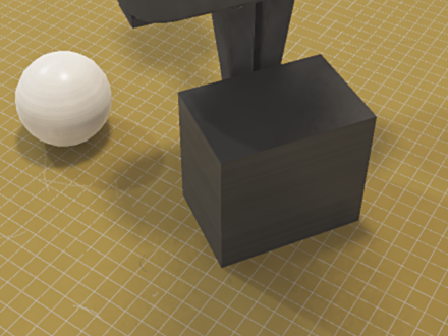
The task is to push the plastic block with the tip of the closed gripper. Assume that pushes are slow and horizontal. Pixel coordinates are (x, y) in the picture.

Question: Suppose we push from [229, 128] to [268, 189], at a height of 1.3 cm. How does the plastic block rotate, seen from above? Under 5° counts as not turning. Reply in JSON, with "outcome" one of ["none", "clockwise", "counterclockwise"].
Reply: {"outcome": "none"}
